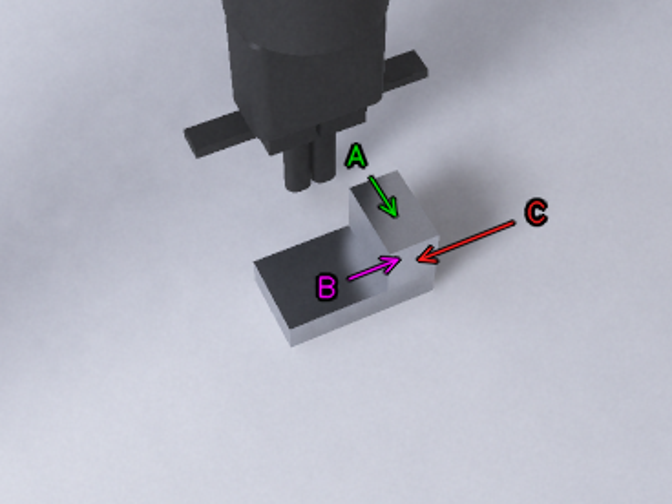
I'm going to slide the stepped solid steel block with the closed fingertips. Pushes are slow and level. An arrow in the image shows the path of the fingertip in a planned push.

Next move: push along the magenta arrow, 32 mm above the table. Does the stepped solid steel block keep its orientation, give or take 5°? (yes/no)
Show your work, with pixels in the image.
The push goes from [349, 278] to [397, 259].
In the image, it goes mostly right.
The center of mass is at [362, 258]. Projected to the push's height, it's at [362, 238].
The push's line passes below the center of mass.
Pushing right, below the center of mass, turns it counterclockwise.
Answer: no
